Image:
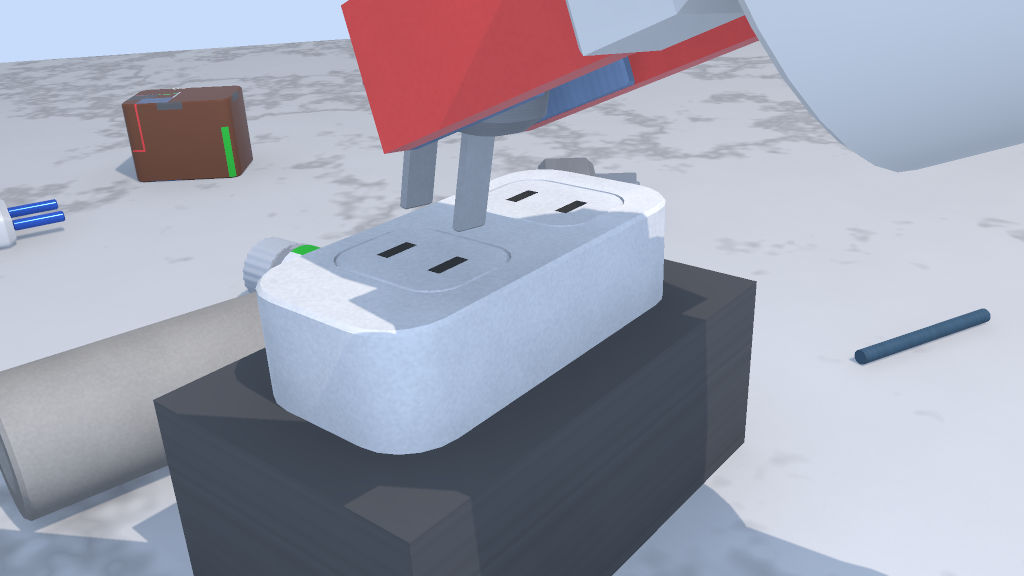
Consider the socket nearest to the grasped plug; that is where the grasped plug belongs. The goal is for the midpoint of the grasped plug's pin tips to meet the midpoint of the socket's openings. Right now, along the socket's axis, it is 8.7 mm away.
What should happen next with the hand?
Tilt the grasped plug's tail end 9° left, pivoting on its leading end. Roll it 2° counterclockwise, as seen from its tail end. Move the grasped plug 4.0 mm left and 4.2 mm away from the camera. Then slide it straight in.
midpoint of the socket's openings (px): (422, 257)
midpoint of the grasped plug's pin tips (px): (441, 217)
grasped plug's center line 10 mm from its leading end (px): (447, 160)
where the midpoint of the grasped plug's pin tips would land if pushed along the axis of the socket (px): (445, 264)
